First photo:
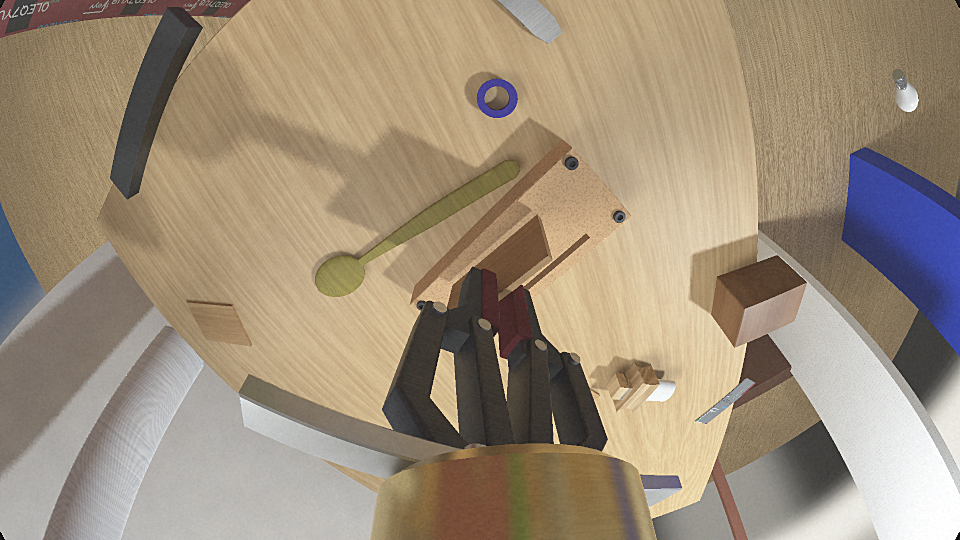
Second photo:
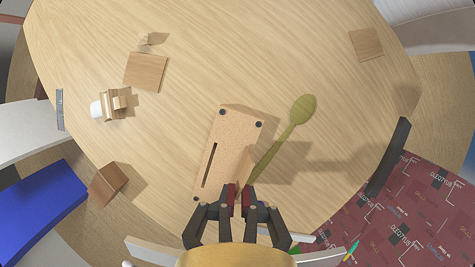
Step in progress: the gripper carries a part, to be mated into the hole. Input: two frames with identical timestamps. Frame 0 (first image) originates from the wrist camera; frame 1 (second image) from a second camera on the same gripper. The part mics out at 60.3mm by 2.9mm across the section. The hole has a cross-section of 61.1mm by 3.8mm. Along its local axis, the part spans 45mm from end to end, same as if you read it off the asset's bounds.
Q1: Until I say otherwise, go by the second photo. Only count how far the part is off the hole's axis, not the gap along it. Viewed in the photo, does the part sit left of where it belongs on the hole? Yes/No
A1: No
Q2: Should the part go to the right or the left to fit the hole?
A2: It should go to the left.
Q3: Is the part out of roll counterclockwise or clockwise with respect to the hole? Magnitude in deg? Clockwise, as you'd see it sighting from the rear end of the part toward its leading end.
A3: Clockwise, 3.1°
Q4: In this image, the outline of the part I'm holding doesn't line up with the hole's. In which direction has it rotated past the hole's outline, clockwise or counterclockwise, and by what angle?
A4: Clockwise, 3.1°.
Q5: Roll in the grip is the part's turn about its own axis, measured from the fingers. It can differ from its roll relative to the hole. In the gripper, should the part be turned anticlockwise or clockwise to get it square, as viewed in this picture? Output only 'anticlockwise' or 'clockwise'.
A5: anticlockwise
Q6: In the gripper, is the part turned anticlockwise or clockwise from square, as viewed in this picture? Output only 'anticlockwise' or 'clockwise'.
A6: clockwise
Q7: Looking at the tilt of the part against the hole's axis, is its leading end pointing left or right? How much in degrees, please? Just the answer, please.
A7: Left, 5.2°
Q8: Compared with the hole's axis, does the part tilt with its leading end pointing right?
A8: No
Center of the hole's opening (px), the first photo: (546, 271)
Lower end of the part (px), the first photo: (494, 253)
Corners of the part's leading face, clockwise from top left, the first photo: (452, 285), (537, 213), (541, 218), (456, 288)
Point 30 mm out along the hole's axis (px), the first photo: (556, 305)
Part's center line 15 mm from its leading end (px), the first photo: (493, 267)
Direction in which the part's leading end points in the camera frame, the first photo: [0.06, -0.48, 0.87]
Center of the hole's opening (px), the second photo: (208, 166)
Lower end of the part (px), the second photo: (236, 169)
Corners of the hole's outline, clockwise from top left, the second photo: (214, 142), (217, 143), (203, 188), (200, 187)
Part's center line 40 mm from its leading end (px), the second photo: (239, 189)
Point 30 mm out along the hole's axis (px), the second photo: (203, 179)
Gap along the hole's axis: 3.8 mm
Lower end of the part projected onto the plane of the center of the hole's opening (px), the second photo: (236, 167)
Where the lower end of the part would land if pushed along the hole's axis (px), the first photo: (494, 249)
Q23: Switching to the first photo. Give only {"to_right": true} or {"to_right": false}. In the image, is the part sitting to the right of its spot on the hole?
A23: {"to_right": false}
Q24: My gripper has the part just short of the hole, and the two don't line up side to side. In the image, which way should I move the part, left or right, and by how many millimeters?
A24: Right, 25.2 mm
